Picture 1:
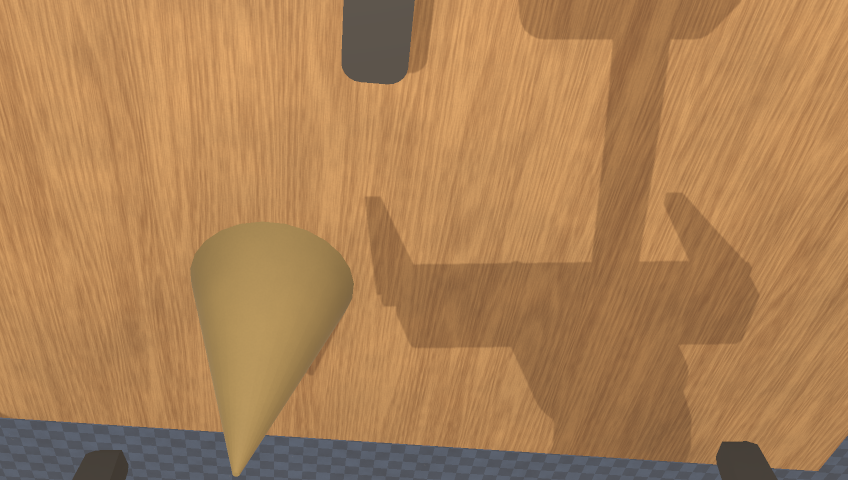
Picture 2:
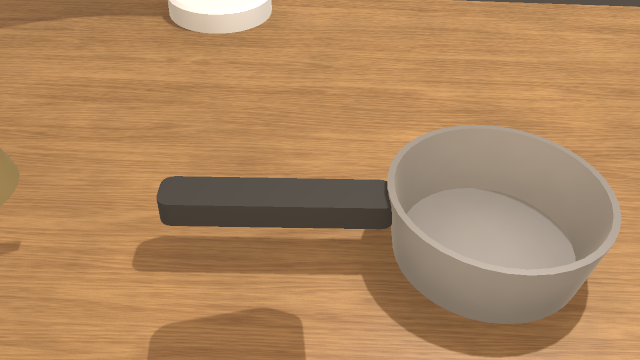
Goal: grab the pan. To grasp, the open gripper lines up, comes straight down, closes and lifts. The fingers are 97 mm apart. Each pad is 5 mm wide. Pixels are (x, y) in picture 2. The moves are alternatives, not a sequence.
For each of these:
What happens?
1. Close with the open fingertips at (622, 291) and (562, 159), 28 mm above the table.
It slips out as the fingers close.
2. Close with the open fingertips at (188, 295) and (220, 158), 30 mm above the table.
It swings in the fingers, since they grip too far from its center of mass.
